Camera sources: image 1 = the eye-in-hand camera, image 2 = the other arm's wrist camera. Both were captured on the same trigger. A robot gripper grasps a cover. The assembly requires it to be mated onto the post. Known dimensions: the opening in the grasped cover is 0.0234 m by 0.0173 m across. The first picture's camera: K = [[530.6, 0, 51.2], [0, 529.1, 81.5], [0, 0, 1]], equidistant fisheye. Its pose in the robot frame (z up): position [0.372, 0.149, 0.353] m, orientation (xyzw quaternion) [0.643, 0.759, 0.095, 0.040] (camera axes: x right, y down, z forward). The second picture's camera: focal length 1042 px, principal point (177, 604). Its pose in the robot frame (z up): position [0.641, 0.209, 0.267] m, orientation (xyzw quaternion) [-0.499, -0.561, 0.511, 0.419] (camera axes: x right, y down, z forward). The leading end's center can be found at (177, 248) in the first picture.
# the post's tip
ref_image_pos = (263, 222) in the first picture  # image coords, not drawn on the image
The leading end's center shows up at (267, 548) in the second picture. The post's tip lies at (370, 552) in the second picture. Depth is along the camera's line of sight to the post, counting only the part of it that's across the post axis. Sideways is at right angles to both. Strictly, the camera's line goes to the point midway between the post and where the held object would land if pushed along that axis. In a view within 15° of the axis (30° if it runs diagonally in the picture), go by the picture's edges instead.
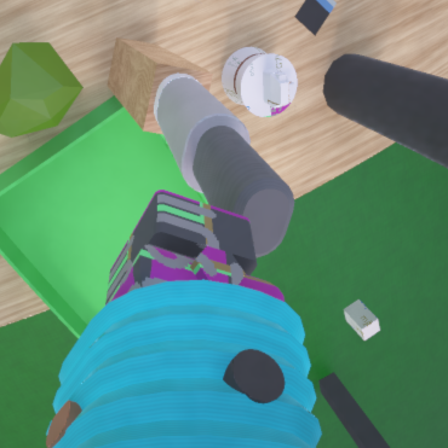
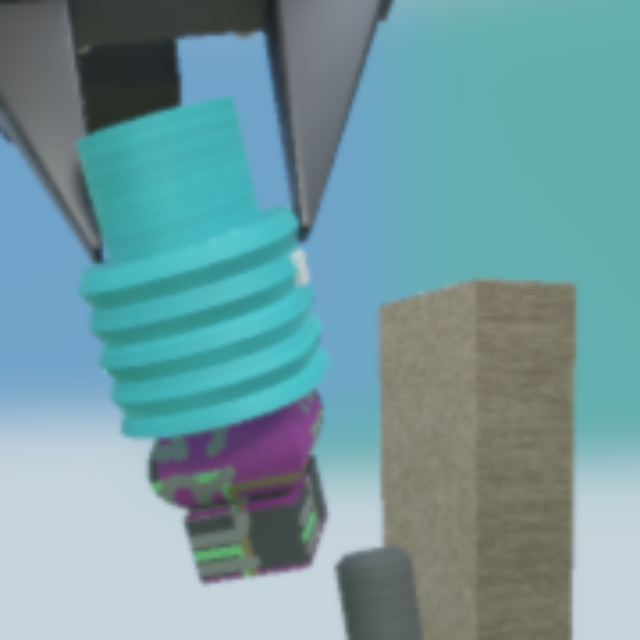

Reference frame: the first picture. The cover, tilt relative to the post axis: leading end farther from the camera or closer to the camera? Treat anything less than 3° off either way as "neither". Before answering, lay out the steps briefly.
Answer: Leading end at (177, 248)
30 mm back along its center line: (176, 354)
If it were straight, that would be at (199, 323)
The difference has a component of 23.7 px farther from the camera
At about 4.1 px/mm, that's 23.7 / 4.1 = 5.8 mm
Its back end leans asin(5.8 / 30) = 11° that way, so its leading end points closer to the camera
=> closer
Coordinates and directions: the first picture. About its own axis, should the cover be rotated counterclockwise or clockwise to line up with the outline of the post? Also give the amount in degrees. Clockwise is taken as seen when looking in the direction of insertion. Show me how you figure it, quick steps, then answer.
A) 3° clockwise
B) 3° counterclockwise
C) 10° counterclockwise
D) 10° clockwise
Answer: Across its leading end, its midline runs from (131, 233) to (221, 261)
Matched to the post, that would run from (128, 239) to (224, 255)
So it's rolled about 10° clockwise
=> C
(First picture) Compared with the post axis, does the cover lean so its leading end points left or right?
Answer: right
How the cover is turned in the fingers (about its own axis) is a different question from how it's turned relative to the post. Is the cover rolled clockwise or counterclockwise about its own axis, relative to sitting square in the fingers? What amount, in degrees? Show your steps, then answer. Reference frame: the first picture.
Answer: Across its leading end, its midline runs from (131, 233) to (221, 261)
Square in the fingers, that would run from (127, 246) to (227, 248)
So it's rolled about 22° clockwise
=> 22° clockwise
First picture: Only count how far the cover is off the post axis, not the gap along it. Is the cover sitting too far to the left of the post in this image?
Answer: Yes
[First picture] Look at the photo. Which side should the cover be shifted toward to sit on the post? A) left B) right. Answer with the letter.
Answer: B
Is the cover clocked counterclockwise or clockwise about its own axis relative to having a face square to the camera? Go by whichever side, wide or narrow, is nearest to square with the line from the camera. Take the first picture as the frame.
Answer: clockwise
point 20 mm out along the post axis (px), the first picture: (290, 261)
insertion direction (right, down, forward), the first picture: [0.08, -0.17, 0.98]
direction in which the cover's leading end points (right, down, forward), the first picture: [0.18, -0.44, 0.88]
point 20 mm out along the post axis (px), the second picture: (355, 458)
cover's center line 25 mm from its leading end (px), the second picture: (237, 434)
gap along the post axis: 5.0 mm
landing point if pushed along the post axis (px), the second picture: (271, 571)
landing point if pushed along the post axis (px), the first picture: (174, 238)
